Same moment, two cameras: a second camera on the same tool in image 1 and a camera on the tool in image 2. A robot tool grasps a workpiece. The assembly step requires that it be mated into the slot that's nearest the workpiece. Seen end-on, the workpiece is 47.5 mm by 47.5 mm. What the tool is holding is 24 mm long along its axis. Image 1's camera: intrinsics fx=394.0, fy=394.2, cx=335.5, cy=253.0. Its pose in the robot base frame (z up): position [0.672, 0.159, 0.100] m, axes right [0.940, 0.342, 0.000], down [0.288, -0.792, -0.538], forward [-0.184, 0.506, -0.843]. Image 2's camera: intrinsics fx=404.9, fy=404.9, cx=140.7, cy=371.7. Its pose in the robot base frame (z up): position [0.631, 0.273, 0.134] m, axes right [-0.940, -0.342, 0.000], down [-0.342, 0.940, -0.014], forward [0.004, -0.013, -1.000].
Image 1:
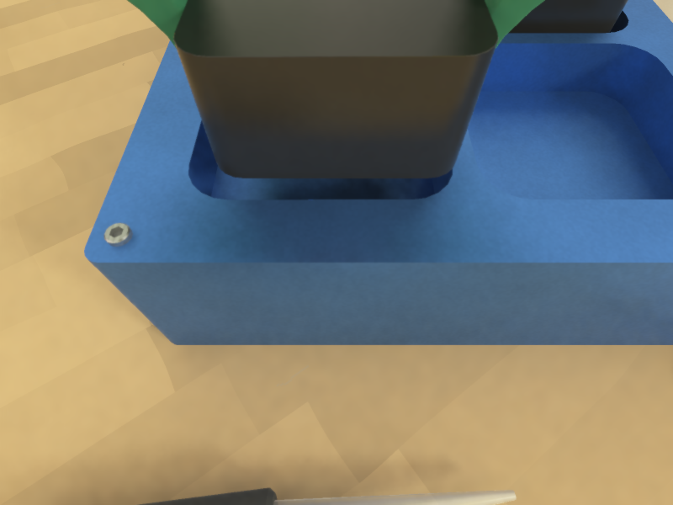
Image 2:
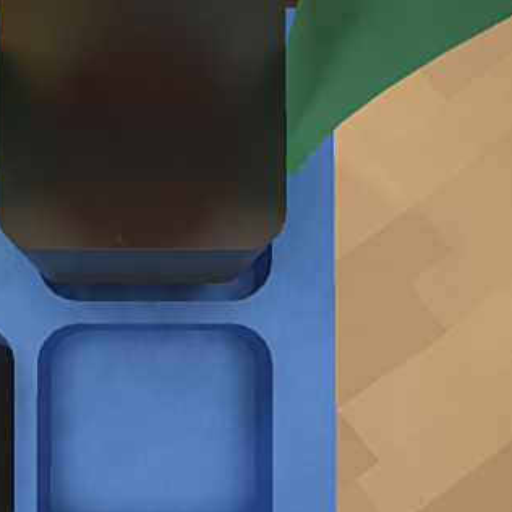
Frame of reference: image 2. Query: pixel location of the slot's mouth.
(154, 184)

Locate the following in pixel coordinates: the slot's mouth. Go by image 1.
(322, 108)

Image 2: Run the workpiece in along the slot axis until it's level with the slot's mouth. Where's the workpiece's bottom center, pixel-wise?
(141, 183)

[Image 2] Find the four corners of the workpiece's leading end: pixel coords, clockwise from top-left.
(34, 71), (247, 72), (247, 283), (34, 283)

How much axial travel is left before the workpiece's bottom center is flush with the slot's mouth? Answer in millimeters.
3 mm

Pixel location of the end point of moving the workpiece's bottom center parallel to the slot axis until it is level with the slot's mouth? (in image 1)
(336, 109)

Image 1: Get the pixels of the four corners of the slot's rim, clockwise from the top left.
(222, 43), (425, 43), (460, 199), (179, 199)

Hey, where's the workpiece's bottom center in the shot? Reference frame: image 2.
(141, 177)

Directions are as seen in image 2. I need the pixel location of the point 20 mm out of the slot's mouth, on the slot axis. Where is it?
(158, 131)

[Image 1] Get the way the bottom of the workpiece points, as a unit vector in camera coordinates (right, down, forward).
[0.00, 0.54, 0.84]

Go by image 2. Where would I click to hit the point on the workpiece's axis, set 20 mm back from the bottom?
(141, 120)

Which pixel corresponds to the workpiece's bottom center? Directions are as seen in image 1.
(336, 99)

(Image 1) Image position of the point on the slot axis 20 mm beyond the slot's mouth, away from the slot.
(319, 17)

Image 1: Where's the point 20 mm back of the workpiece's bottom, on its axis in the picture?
(335, 2)

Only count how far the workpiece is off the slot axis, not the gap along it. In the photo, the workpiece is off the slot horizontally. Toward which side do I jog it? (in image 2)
The right side

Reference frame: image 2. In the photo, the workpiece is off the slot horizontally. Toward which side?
The left side

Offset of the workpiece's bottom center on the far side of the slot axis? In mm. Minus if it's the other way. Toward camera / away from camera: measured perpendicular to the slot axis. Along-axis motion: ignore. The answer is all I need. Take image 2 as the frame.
0
